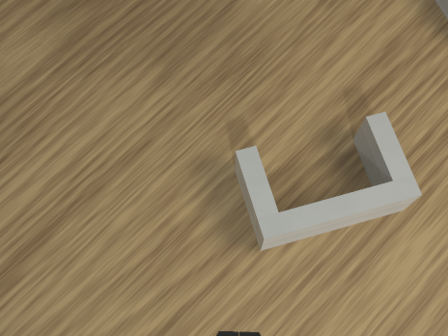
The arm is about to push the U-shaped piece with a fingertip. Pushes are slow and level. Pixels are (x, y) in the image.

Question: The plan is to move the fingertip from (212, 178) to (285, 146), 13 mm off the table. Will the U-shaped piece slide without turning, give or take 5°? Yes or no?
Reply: No
